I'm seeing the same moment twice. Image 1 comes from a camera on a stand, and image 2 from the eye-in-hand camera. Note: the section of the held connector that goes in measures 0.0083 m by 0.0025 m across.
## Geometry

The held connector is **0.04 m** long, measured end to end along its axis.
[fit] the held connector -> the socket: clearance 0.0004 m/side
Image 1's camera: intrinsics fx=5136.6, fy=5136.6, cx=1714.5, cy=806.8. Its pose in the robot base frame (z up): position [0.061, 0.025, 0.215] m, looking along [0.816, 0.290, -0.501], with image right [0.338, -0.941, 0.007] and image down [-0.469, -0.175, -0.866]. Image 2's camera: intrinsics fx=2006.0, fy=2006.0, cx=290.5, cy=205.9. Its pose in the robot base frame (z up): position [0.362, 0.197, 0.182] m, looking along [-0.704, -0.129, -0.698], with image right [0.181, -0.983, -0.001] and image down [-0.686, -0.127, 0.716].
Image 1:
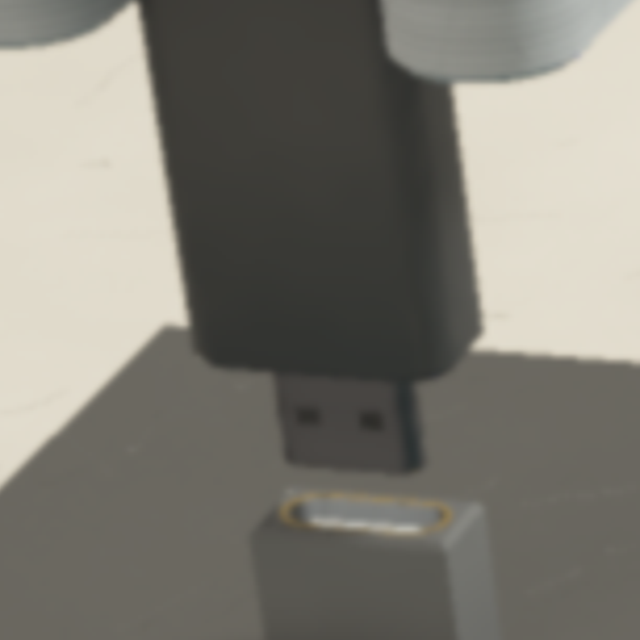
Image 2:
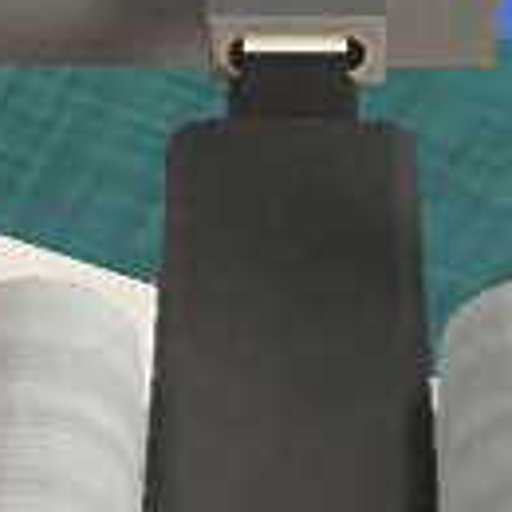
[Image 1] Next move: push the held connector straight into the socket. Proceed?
Yes. It's lined up and straight, so push it straight in.
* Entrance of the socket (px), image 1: (366, 514)
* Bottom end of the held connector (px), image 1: (356, 462)
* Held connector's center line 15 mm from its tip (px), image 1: (320, 213)
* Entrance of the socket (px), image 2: (296, 54)
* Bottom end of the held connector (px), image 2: (292, 84)
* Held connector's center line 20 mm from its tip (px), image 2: (291, 323)
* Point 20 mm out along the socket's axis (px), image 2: (296, 284)
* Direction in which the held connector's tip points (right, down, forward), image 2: [0.00, -0.72, 0.70]
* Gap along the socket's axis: 3.1 mm
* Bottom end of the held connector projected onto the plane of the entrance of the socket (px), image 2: (292, 52)
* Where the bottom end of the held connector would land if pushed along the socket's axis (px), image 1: (363, 512)
